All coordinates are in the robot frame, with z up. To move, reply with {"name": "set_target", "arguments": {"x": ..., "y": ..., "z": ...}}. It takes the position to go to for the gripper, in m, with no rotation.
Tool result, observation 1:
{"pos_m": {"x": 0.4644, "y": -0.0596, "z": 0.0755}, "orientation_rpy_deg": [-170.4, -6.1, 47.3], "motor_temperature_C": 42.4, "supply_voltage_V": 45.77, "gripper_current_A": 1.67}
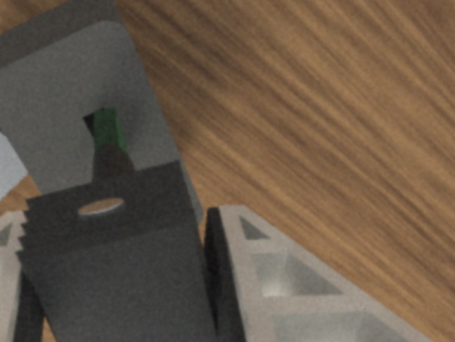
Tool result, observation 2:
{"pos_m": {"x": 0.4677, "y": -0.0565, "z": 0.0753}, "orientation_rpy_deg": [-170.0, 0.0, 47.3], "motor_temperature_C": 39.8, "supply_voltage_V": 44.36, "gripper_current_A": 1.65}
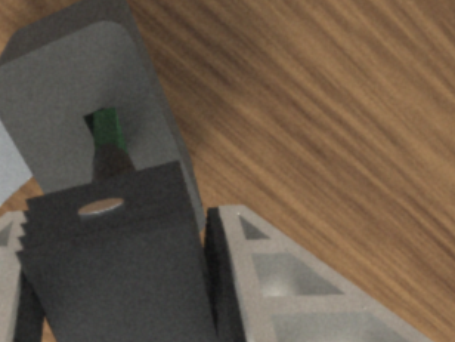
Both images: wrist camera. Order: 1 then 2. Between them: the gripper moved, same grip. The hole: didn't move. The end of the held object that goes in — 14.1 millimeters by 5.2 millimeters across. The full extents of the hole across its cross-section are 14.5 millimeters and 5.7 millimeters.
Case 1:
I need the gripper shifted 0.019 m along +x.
{"name": "set_target", "arguments": {"x": 0.4867, "y": -0.0565, "z": 0.0753}}
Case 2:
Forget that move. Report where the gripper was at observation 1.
{"x": 0.4644, "y": -0.0596, "z": 0.0755}
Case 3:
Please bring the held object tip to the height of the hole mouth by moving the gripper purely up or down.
{"name": "set_target", "arguments": {"x": 0.4677, "y": -0.0565, "z": 0.0750}}
